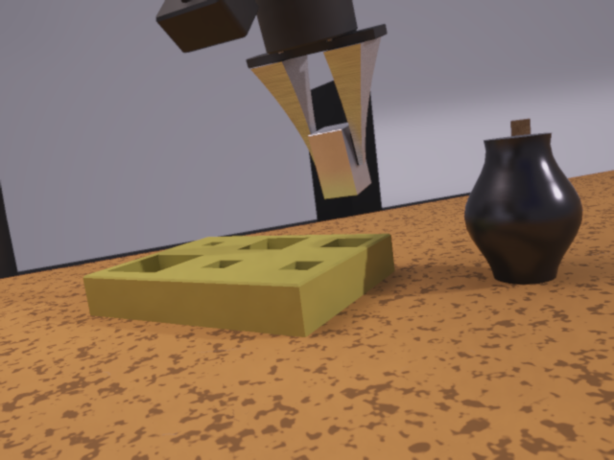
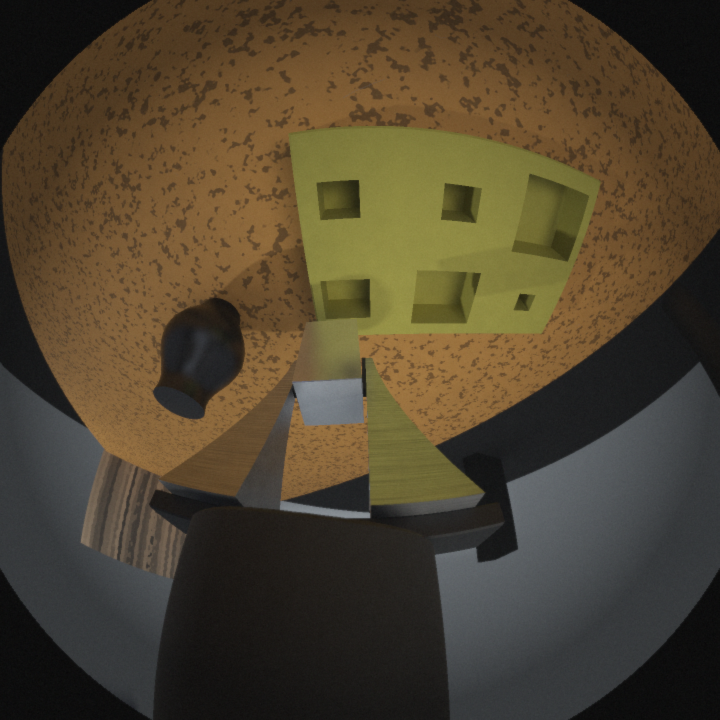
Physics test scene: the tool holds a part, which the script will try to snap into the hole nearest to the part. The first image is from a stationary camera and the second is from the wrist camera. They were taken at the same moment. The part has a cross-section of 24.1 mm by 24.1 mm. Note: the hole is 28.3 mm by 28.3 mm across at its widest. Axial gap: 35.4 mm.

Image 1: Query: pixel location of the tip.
(348, 190)
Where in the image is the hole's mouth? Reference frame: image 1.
(346, 242)
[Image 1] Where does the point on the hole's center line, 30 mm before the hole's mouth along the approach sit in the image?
(341, 199)
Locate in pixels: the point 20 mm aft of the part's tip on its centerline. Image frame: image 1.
(340, 162)
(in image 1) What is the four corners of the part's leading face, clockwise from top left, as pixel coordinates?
(324, 198), (339, 187), (371, 183), (357, 195)
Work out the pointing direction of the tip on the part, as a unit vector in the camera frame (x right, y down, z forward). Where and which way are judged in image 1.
[0.26, 0.92, 0.30]
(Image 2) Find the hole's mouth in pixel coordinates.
(346, 300)
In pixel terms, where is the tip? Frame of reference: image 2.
(333, 341)
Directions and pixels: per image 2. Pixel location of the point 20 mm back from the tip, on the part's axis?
(332, 366)
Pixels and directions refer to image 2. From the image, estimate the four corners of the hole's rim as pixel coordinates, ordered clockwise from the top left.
(320, 281), (370, 279), (370, 317), (325, 319)
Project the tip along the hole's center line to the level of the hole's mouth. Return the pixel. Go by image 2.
(337, 300)
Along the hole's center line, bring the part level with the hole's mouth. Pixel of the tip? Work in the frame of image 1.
(353, 242)
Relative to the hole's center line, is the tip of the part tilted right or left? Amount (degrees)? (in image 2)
1 degree left
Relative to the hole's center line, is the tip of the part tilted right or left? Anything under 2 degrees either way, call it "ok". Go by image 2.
ok
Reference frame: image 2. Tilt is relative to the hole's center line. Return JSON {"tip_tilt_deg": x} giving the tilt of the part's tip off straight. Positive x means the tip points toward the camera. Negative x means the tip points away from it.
{"tip_tilt_deg": -12}
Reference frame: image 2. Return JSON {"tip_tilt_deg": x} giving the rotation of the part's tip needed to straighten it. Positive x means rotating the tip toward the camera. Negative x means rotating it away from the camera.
{"tip_tilt_deg": 12}
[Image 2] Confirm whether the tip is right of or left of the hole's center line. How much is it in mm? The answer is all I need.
5.4 mm left
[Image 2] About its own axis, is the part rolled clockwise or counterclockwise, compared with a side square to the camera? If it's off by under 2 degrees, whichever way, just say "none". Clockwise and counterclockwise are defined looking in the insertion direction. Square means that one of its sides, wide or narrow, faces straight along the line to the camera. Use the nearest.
Counterclockwise
